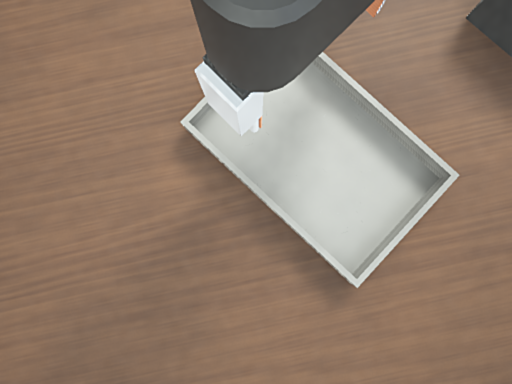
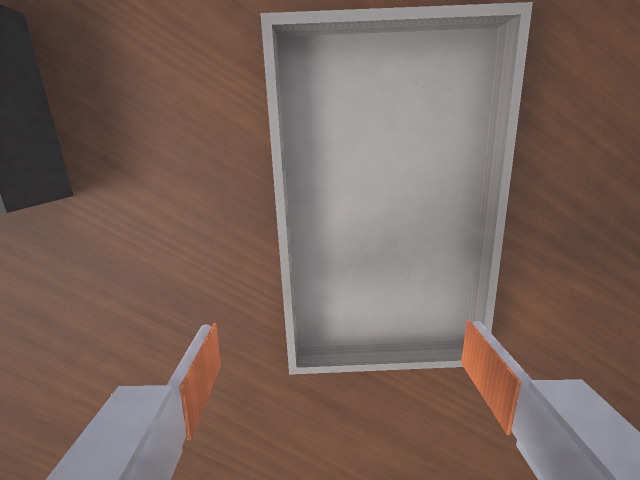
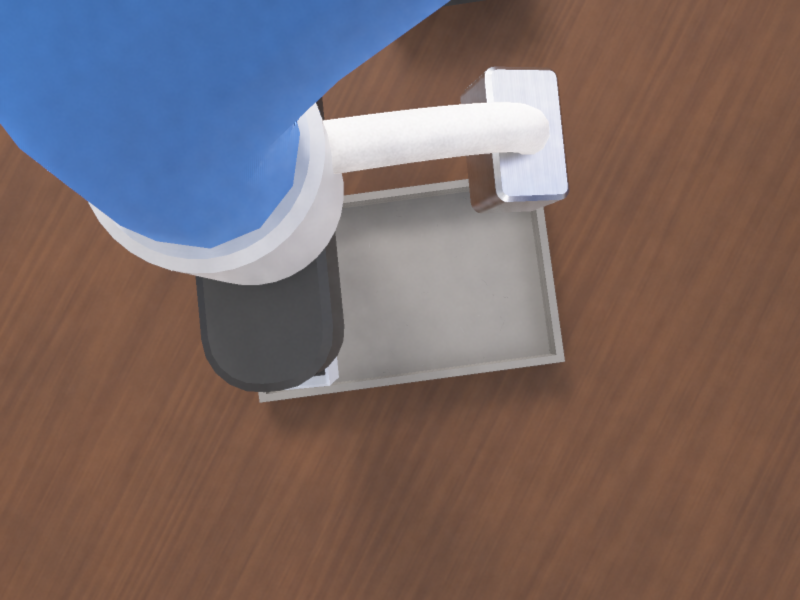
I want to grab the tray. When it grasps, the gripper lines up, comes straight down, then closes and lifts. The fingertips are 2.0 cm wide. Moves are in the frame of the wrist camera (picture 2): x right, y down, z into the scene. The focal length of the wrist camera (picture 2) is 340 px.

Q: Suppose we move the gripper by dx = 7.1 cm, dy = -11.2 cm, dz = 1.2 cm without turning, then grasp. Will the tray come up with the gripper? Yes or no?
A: Yes

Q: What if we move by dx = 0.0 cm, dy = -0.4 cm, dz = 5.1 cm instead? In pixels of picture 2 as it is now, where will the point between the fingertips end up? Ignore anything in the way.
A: (335, 308)

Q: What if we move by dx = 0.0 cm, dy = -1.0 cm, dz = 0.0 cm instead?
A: (341, 319)

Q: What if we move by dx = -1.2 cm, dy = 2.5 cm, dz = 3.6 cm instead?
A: (312, 370)
